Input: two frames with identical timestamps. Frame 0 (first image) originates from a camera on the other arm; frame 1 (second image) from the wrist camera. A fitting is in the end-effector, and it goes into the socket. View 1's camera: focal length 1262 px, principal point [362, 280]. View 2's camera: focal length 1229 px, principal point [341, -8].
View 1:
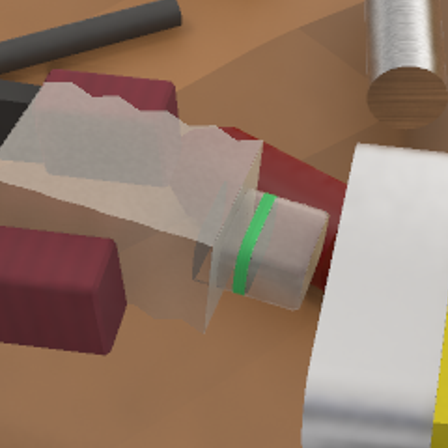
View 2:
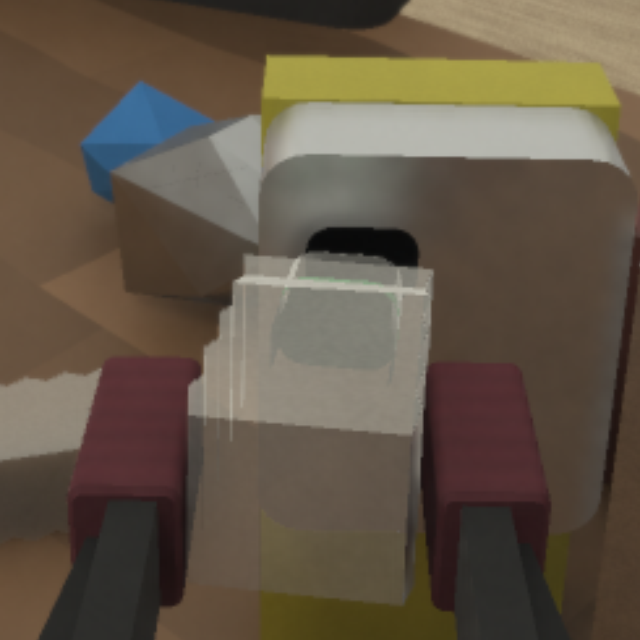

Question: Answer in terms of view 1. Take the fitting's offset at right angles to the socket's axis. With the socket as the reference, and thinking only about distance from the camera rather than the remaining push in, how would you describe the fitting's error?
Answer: Further from the camera than the target
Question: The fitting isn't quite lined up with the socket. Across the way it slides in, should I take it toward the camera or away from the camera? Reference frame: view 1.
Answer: toward
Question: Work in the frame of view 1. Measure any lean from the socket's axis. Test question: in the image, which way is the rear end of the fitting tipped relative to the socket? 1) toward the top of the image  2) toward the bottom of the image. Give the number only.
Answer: 1
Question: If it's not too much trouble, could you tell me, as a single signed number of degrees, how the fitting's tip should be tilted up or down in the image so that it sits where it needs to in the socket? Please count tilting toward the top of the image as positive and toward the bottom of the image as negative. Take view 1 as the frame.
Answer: +10°
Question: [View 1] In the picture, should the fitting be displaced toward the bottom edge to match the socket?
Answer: Yes
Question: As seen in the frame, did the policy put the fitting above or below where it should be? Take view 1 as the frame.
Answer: Above
